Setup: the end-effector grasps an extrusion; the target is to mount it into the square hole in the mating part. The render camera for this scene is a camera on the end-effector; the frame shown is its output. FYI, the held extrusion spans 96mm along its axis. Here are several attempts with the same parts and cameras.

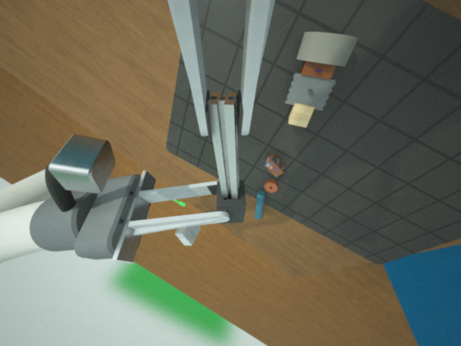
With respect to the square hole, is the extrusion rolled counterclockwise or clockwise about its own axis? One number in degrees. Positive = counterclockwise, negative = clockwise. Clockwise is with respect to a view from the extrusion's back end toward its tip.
-11
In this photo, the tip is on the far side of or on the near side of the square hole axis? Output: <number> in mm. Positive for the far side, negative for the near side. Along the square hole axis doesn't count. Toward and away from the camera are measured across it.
0

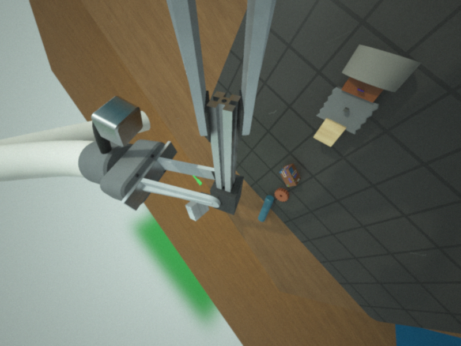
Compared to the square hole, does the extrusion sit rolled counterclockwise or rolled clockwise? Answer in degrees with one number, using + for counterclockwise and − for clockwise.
0
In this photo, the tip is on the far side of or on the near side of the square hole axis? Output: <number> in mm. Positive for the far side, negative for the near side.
-4

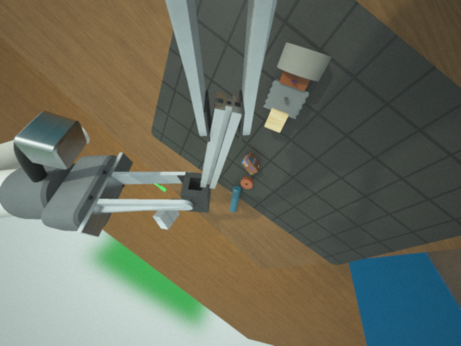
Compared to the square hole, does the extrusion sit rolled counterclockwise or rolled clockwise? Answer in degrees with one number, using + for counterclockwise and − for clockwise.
2
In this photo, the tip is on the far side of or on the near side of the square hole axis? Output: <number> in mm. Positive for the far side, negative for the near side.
-4

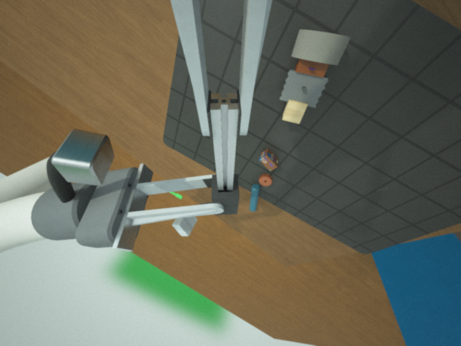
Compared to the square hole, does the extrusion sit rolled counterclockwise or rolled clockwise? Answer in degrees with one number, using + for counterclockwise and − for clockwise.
0
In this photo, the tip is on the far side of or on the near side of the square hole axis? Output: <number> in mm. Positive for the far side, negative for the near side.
0

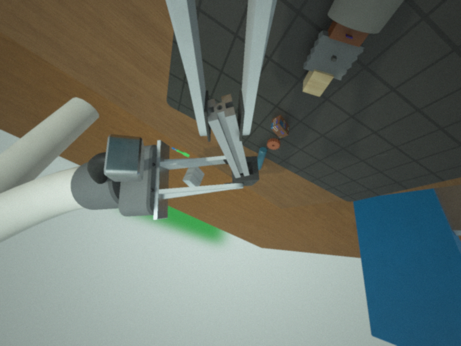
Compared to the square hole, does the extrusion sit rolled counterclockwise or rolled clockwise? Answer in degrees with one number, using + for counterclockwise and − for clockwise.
7
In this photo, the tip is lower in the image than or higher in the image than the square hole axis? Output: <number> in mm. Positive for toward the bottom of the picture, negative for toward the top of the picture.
6

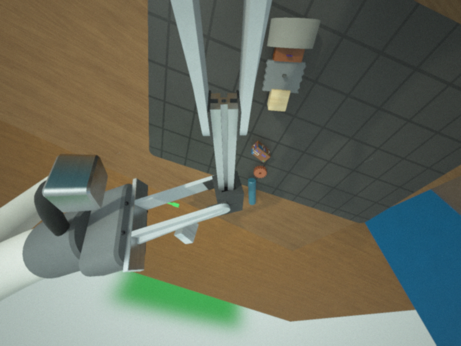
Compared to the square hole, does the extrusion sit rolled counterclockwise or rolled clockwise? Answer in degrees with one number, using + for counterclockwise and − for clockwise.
-11
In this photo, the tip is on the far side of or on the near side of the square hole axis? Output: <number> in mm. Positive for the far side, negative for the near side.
-1

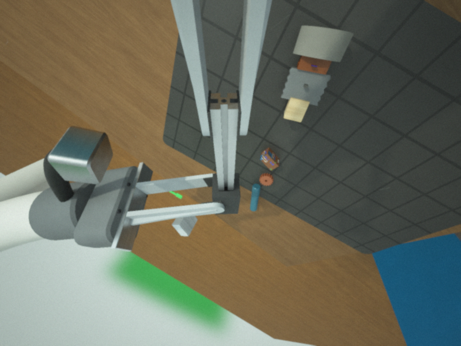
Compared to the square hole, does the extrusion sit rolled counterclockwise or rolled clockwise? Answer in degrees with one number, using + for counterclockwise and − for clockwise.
0
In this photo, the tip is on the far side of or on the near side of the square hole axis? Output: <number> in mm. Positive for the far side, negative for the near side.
0

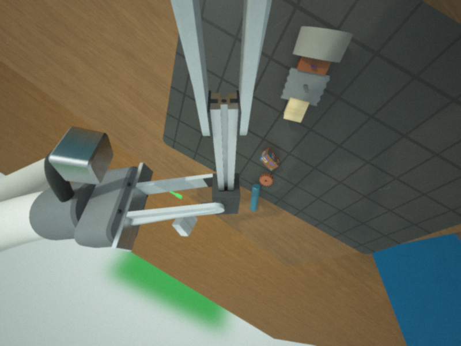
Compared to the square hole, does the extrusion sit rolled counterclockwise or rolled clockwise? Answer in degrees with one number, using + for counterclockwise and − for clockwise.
0
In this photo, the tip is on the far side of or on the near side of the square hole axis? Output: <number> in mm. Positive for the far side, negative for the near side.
0
